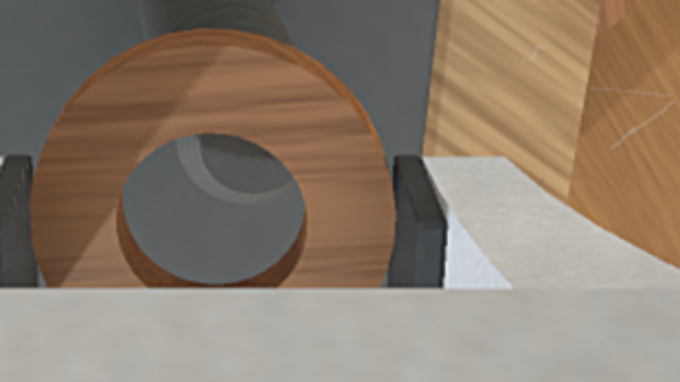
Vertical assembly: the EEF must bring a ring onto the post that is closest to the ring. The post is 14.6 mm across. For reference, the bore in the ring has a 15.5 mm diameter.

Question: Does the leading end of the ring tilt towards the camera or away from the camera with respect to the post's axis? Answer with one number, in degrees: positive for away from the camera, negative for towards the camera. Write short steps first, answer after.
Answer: Leading end at [214, 200]
10 mm back along its center line: [209, 245]
If it were straight, that would be at [231, 255]
The difference has a component of 15.5 px towards the camera
At about 11.23 px/mm, that's 15.5 / 11.23 = 1.4 mm
Its tail end leans asin(1.4 / 10) = 8° that way, so its leading end points away from the camera
Answer: 8

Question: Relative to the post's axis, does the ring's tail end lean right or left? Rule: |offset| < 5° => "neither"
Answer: left

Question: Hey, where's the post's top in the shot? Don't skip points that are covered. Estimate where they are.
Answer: [257, 141]

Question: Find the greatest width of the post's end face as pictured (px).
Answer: 115 px

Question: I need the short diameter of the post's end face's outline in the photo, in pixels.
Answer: 104 px

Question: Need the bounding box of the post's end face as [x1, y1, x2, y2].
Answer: [200, 87, 313, 193]

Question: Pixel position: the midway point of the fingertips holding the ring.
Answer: [212, 232]

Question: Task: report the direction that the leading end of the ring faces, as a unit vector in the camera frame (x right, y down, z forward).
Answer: [0.04, -0.39, 0.92]

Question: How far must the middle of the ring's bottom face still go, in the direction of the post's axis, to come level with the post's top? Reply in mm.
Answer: 11.4 mm

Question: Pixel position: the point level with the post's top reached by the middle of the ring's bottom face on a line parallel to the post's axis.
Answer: [197, 146]
